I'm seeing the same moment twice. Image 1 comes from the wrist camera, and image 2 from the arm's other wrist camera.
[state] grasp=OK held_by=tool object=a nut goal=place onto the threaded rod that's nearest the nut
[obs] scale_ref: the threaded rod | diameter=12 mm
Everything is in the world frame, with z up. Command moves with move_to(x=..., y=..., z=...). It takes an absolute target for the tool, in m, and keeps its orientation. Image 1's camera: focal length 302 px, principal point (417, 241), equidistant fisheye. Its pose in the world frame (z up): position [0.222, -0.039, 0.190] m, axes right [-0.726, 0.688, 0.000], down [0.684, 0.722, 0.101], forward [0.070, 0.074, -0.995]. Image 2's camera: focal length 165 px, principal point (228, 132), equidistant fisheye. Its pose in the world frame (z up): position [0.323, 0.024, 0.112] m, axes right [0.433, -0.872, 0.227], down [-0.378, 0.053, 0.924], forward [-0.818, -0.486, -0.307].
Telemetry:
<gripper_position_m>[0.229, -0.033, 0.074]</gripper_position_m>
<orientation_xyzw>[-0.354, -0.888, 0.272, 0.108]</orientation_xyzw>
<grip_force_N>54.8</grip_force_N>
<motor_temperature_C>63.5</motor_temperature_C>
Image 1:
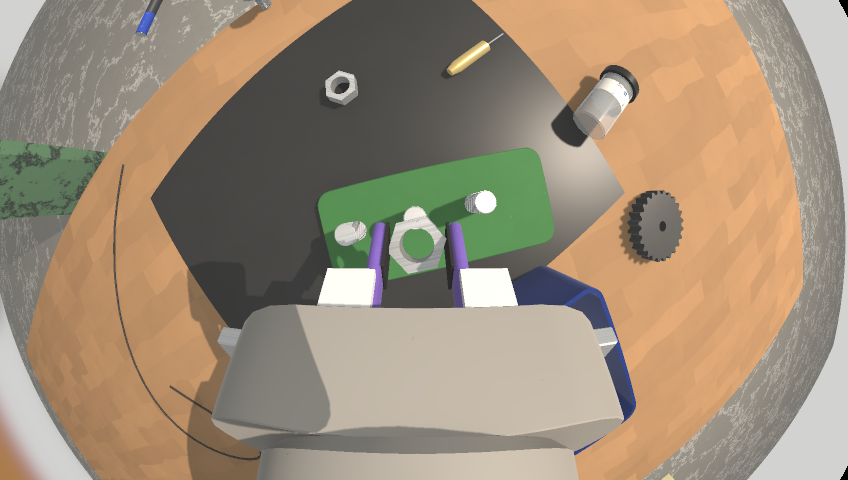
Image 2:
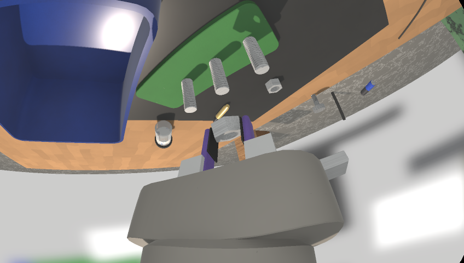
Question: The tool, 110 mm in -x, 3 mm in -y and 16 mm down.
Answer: move_to(x=0.119, y=-0.036, z=0.058)
